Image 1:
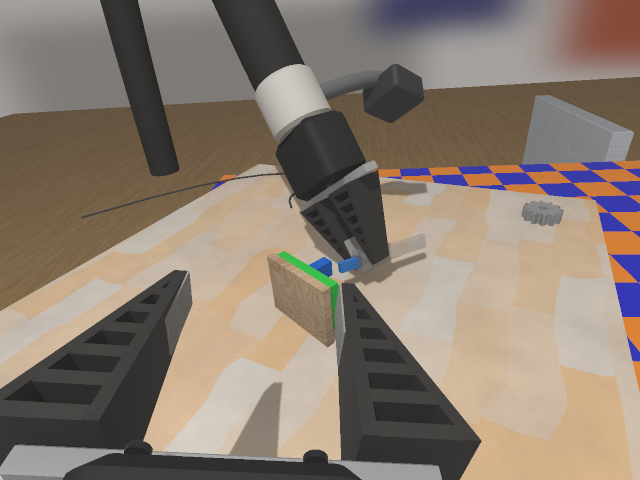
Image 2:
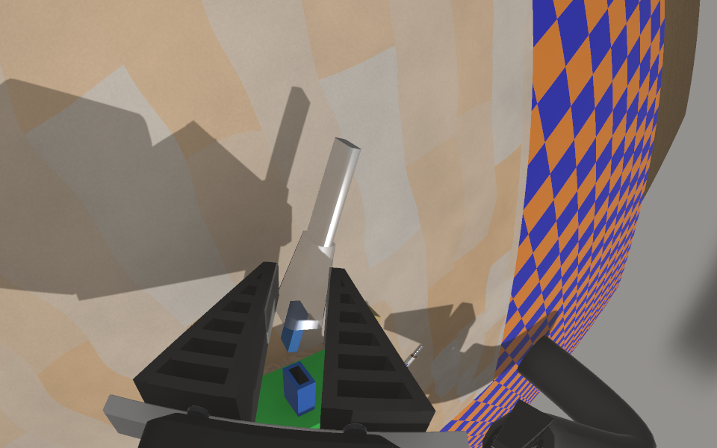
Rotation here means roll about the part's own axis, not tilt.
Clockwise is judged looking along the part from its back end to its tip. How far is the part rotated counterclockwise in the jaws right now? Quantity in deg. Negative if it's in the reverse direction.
28
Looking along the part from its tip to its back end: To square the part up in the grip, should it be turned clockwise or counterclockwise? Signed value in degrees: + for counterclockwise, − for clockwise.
28
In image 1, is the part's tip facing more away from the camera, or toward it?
toward
